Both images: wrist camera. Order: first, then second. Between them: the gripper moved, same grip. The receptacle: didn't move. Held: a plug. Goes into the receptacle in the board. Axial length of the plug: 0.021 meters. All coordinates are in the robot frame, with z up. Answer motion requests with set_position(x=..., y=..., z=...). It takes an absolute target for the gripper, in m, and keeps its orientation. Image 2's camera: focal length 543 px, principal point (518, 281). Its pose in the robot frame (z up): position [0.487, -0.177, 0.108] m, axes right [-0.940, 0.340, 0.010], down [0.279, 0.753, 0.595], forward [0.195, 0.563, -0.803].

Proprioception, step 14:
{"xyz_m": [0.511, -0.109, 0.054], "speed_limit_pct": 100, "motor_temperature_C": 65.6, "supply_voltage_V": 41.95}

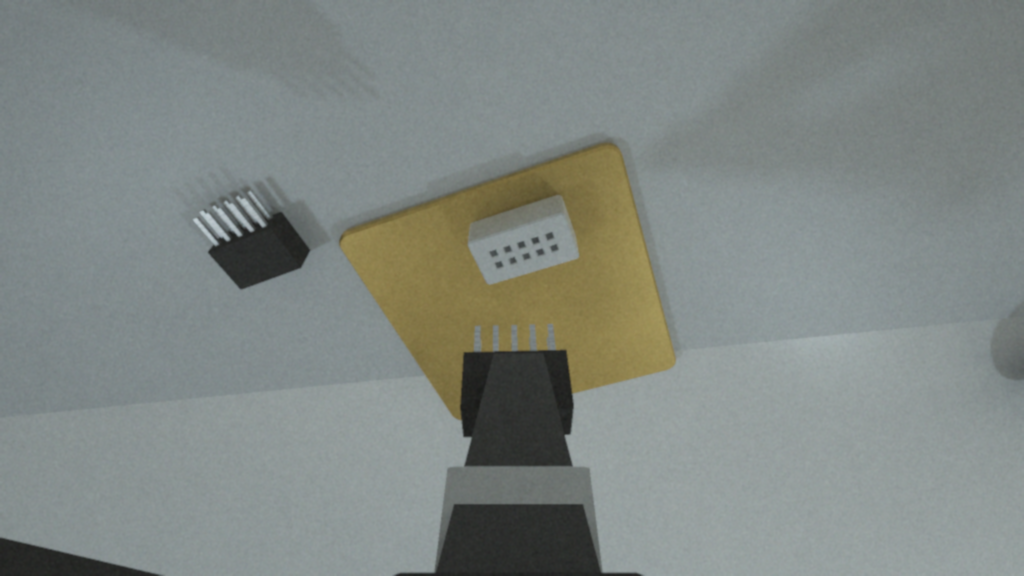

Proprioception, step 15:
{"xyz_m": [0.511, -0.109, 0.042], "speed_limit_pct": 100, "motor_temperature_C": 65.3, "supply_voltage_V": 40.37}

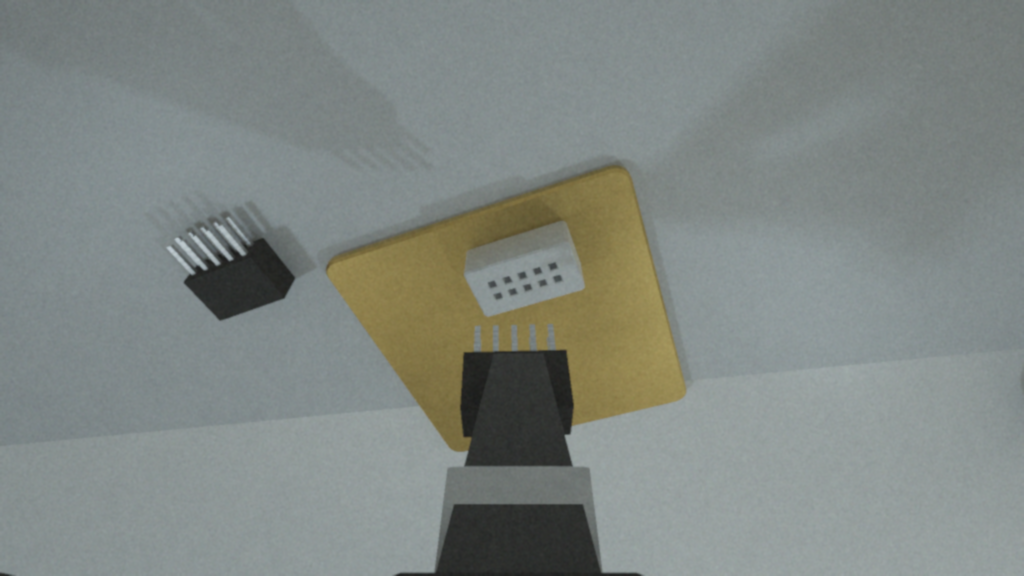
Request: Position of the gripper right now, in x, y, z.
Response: [0.511, -0.109, 0.042]
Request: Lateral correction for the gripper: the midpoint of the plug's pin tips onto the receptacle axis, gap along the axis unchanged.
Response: set_position(x=0.509, y=-0.109, z=0.042)
